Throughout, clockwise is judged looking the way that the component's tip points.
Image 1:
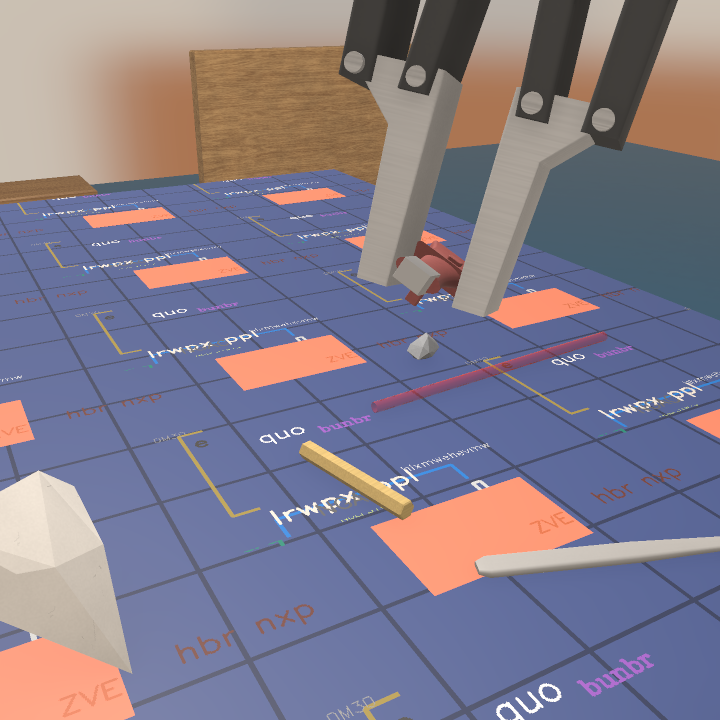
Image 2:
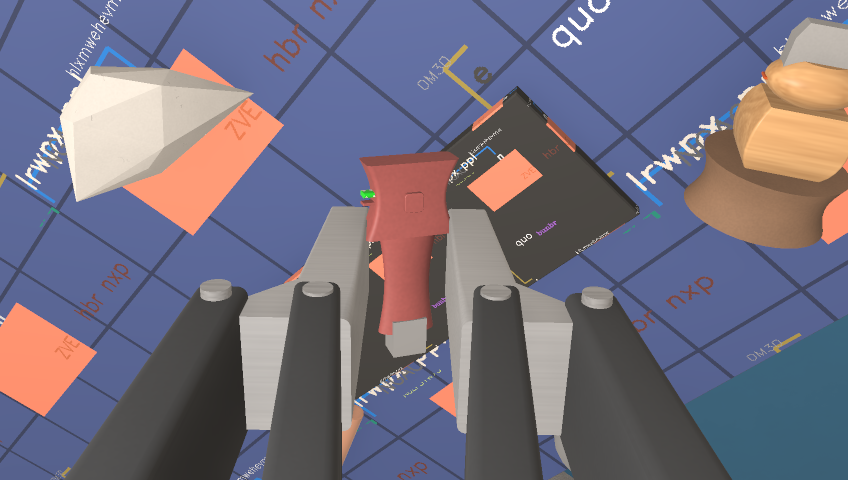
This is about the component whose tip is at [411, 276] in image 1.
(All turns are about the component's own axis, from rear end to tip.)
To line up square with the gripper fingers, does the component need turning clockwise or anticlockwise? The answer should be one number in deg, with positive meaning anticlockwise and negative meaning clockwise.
-19.7

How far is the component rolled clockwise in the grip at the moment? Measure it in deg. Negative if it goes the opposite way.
-19.7

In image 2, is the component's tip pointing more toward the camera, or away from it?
away
